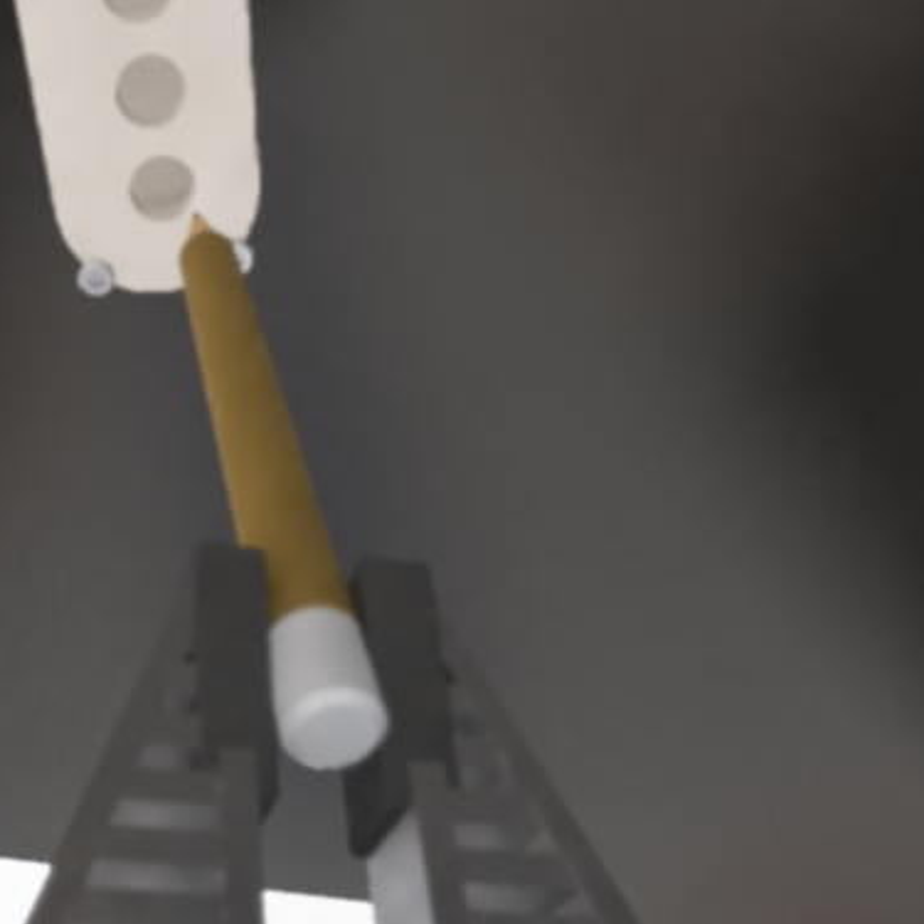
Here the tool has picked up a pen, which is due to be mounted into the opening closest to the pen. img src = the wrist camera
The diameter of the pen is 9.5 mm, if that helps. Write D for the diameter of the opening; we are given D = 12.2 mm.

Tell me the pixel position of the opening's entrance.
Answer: (162, 189)
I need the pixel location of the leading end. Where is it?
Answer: (195, 214)
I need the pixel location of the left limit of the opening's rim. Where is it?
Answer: (129, 195)
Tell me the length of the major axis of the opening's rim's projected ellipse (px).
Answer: 68
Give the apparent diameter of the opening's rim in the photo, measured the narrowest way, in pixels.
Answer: 65
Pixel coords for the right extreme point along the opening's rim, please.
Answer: (195, 183)
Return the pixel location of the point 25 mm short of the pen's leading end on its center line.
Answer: (209, 265)
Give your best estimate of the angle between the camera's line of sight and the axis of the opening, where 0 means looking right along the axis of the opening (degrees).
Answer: 22
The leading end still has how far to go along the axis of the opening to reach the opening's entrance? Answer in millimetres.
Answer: 8.4 mm
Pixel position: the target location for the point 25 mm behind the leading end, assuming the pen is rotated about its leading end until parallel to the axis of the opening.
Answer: (205, 278)
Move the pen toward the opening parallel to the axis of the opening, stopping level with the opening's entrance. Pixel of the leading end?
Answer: (192, 194)
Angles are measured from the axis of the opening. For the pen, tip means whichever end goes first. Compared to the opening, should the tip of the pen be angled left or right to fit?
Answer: Right.
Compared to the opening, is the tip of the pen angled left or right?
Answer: Left.
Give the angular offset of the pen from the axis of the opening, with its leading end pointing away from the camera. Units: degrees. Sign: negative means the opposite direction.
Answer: +5
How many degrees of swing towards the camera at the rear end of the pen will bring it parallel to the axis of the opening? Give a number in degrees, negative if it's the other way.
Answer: -5
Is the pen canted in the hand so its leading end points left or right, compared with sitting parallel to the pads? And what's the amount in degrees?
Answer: 1 degree left
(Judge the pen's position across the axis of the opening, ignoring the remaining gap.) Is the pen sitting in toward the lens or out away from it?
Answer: out
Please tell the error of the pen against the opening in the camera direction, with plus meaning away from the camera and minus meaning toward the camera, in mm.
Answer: +1.8 mm
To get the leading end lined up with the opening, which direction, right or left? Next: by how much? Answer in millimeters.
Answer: 5.2 mm left
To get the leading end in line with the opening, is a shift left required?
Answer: Yes
